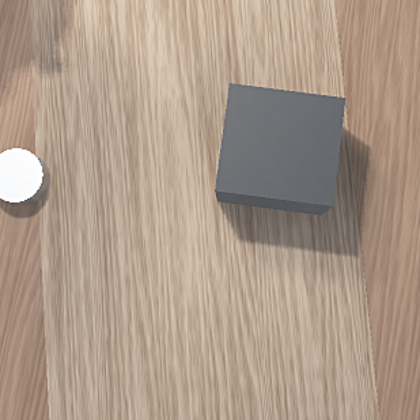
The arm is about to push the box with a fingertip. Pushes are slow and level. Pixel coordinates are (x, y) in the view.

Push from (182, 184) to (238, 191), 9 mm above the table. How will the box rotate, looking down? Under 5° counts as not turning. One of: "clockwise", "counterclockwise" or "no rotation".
counterclockwise
